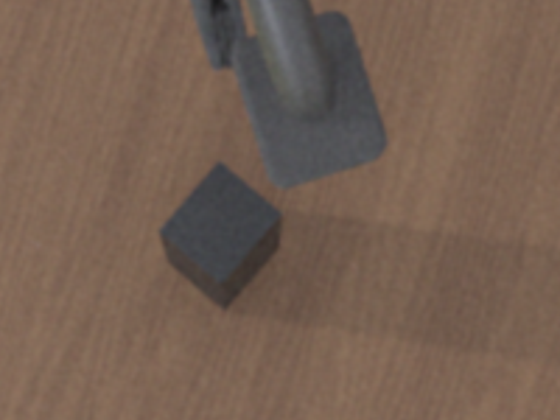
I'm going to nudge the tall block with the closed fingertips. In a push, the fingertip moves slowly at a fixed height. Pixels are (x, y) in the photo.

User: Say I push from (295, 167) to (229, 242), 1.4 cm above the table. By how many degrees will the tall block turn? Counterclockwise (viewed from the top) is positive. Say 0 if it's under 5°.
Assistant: 0
